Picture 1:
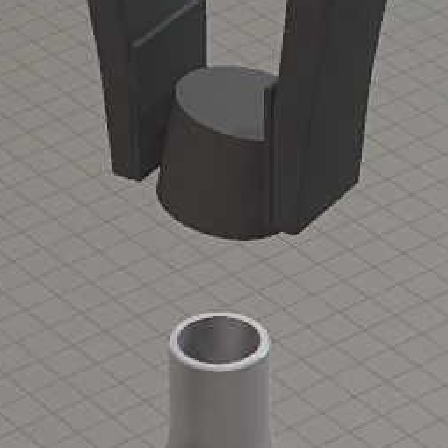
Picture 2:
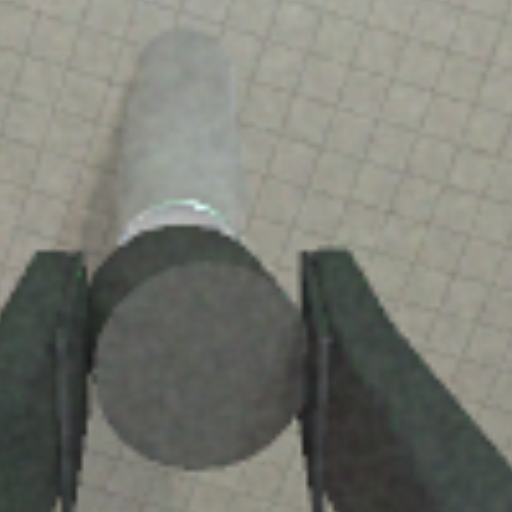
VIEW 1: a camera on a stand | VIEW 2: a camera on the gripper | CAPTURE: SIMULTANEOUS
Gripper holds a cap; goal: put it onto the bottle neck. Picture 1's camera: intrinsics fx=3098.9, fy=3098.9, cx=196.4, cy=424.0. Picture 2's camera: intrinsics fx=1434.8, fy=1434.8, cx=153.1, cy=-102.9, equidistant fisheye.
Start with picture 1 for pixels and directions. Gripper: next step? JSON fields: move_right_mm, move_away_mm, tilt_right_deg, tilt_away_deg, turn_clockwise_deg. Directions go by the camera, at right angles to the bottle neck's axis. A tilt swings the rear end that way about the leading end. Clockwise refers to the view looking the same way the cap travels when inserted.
{"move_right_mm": -1.4, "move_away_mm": -2.0, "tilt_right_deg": -11, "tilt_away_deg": -1, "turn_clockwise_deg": 0}
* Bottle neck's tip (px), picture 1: (219, 340)
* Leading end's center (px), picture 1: (225, 202)
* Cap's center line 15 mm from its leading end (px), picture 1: (242, 121)
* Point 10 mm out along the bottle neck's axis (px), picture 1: (218, 288)
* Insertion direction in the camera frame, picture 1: [0.02, 0.81, 0.59]
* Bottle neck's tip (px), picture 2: (180, 262)
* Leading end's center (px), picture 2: (178, 319)
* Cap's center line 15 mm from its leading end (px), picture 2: (199, 358)
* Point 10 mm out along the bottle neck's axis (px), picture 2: (179, 290)
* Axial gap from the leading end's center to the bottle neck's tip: 25 mm
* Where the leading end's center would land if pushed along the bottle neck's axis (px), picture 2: (180, 244)
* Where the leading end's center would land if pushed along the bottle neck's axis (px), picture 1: (227, 332)
